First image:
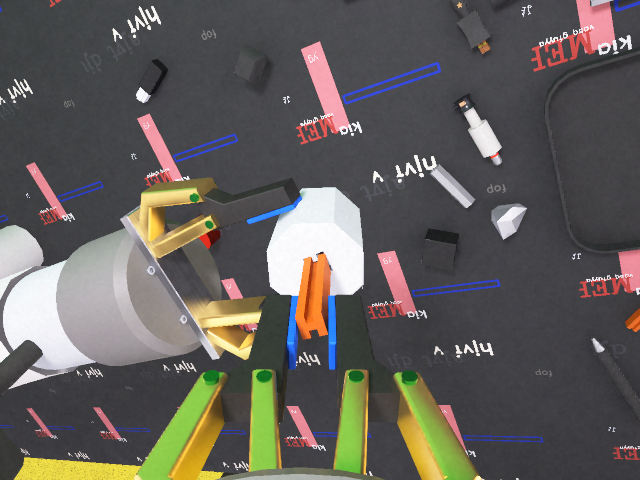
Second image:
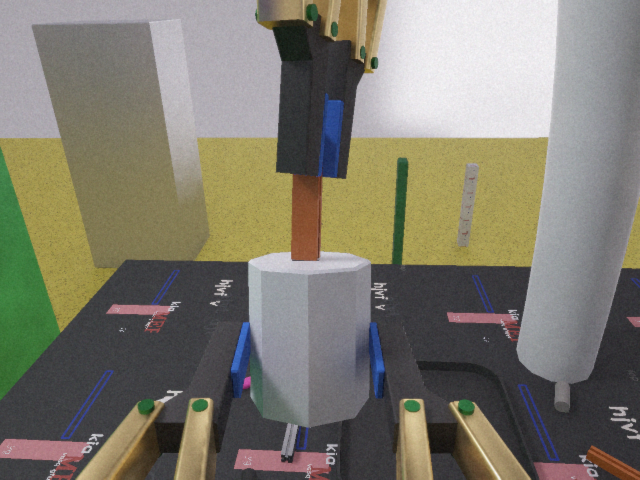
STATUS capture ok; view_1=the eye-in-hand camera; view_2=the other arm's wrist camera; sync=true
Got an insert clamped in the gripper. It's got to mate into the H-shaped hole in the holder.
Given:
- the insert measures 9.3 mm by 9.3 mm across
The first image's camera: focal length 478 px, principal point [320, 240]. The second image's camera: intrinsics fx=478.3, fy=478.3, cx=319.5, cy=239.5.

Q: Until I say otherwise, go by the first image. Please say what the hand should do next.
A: Turn the insert 10 deg counterclockwise, as seen from its tail end. Then push it straight in.
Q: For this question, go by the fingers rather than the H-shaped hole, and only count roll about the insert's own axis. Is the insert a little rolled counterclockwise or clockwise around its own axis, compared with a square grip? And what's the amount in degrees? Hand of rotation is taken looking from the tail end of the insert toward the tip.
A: Counterclockwise, 15 deg
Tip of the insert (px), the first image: [317, 265]
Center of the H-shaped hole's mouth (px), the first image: [317, 264]
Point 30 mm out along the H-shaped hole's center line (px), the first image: [313, 299]
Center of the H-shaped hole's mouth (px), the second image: [306, 258]
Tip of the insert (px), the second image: [306, 258]
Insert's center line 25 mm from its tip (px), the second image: [307, 189]
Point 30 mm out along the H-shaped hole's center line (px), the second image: [306, 176]
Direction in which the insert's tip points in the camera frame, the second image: [-0.03, 0.99, 0.13]
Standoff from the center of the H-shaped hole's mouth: 0.0 cm
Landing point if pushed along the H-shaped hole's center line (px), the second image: [306, 258]
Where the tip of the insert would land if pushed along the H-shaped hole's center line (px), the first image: [317, 264]
